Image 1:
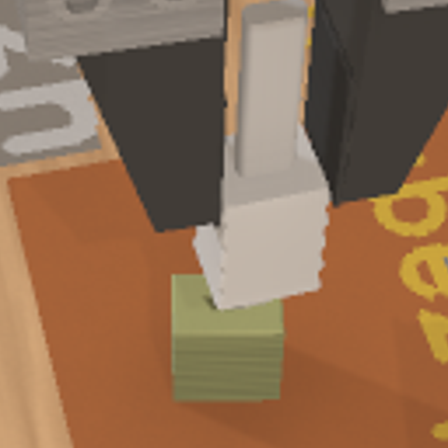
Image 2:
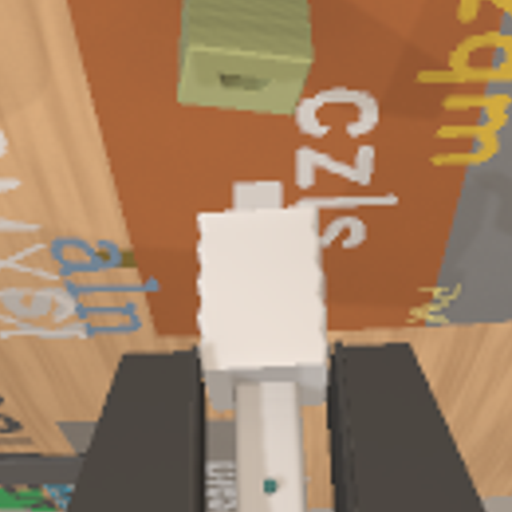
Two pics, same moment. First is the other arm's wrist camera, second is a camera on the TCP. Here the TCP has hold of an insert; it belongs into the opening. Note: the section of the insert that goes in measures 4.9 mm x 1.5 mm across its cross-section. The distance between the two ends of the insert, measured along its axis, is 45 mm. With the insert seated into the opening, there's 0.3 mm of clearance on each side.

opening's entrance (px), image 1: (227, 302)
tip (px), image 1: (253, 300)
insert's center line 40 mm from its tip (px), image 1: (272, 47)
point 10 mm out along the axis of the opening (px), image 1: (229, 250)
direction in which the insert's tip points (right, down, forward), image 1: [-0.04, 0.70, 0.71]
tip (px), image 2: (257, 186)
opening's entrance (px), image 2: (243, 84)
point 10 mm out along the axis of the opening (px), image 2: (245, 158)
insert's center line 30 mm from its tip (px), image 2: (269, 457)
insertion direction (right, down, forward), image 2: [-0.01, -0.81, 0.58]
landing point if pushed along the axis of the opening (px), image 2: (255, 123)
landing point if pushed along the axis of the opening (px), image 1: (251, 344)

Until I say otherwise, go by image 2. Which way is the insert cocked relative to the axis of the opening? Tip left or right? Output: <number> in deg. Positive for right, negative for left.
-1

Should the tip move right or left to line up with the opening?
left

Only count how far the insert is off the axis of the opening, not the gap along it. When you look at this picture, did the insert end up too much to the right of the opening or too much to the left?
right

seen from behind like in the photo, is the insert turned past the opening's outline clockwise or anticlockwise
anticlockwise

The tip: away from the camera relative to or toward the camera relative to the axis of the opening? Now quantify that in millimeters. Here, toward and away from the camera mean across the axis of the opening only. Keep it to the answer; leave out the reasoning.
away, 6.6 mm

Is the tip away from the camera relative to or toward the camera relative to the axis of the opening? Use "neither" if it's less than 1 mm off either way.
away
